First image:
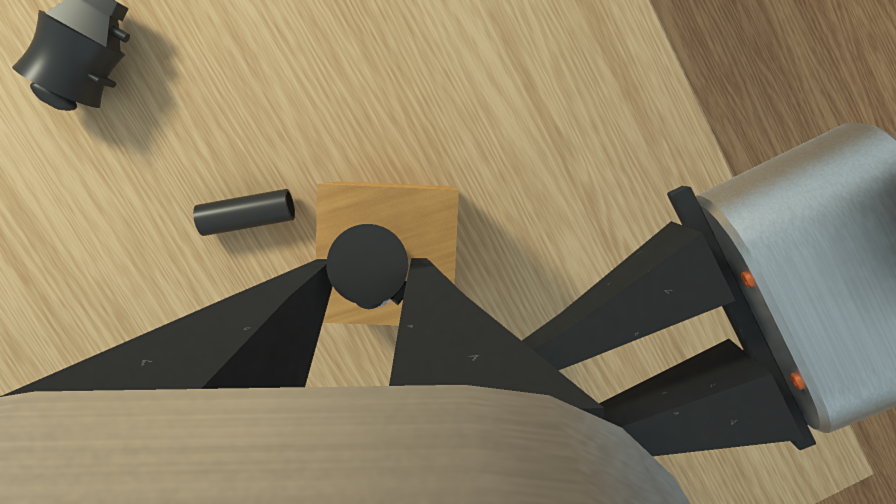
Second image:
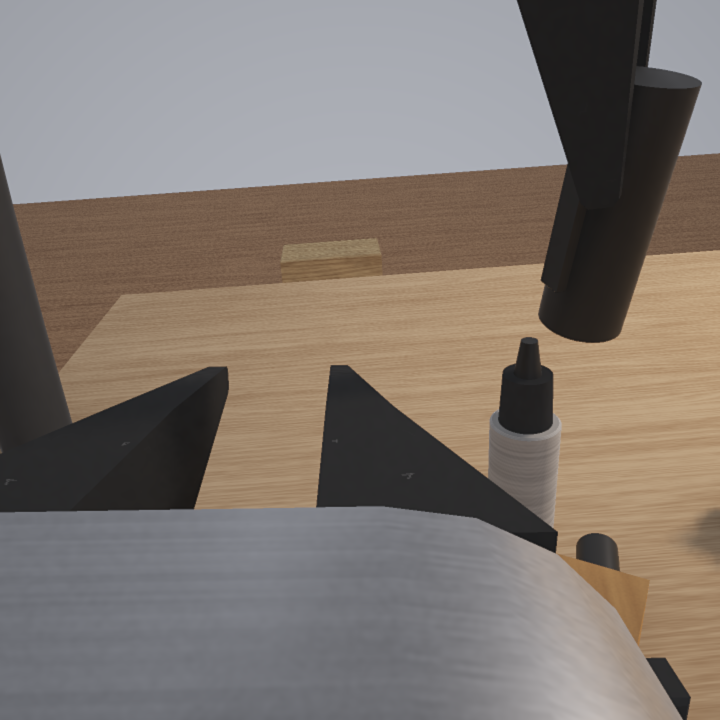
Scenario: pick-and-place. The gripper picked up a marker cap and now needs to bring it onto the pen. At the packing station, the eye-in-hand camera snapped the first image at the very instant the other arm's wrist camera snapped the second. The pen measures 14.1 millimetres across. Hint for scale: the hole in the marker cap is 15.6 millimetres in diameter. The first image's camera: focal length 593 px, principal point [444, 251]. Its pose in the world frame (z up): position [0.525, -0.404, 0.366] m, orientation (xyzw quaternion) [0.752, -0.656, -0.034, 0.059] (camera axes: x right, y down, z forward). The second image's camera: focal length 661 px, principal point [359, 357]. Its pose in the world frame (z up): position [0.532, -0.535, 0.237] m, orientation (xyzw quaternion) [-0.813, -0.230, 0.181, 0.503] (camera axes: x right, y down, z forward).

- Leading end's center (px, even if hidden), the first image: [368, 266]
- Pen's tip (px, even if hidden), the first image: [366, 297]
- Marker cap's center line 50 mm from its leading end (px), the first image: [367, 264]
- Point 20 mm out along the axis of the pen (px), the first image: [359, 311]
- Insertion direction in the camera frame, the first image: [-0.03, -0.13, 0.99]
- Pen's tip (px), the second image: [529, 340]
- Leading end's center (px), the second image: [579, 321]
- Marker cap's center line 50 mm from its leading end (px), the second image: [641, 99]
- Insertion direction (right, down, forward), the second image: [0.06, 0.90, 0.43]
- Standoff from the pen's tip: 7.3 mm
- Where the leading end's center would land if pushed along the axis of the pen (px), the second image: [576, 349]
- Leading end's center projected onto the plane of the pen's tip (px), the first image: [370, 263]
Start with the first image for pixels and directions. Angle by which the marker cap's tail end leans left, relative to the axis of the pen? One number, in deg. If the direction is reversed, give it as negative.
-6
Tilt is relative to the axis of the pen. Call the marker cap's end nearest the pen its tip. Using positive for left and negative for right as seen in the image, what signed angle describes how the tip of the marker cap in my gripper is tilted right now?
6°
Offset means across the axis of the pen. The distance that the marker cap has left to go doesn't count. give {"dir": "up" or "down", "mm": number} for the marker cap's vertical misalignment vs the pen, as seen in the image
{"dir": "up", "mm": 11.6}
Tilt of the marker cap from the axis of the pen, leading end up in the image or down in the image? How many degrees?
Down, 10°
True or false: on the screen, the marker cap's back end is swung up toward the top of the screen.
True
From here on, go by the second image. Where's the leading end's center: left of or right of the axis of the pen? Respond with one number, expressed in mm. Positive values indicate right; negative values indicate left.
11.2
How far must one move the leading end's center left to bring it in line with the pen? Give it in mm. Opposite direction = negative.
11.2
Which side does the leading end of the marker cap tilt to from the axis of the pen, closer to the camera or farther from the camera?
Farther
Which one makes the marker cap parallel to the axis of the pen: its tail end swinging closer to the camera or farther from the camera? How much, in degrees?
Farther, 7°
